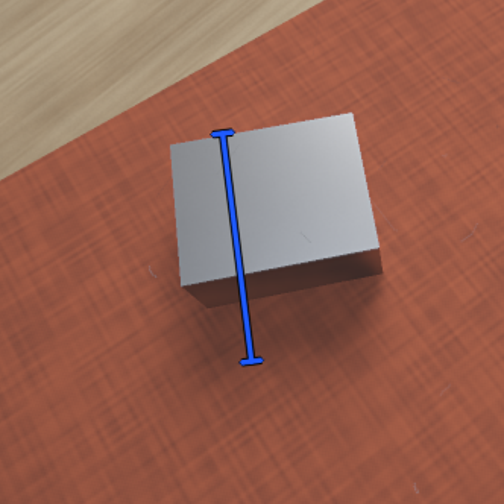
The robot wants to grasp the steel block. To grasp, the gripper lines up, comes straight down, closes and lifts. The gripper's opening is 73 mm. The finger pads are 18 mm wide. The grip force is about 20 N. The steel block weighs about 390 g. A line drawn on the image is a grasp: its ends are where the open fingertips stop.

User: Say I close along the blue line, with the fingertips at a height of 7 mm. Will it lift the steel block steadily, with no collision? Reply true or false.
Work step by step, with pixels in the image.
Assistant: Open fingertips: (222, 133) and (251, 361)
Way in: clear.
The fingers overlap it by 15 mm from their tips.
Width at the pads: 43 mm
Once gripped, the pads press on it head-on.
Weight: about 390 g
Center of mass: (279, 211), 14 mm horizontally from the middle of where it's gripped
The pads can hold that.
Answer: true
